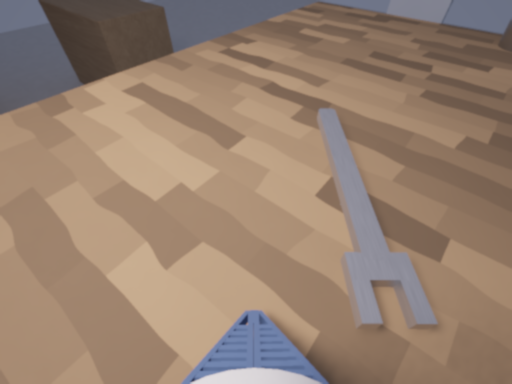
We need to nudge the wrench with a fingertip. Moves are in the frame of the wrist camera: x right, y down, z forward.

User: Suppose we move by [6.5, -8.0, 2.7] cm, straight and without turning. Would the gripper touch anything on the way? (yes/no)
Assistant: no

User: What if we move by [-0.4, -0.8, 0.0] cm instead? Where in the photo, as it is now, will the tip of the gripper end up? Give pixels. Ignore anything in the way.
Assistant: [246, 300]
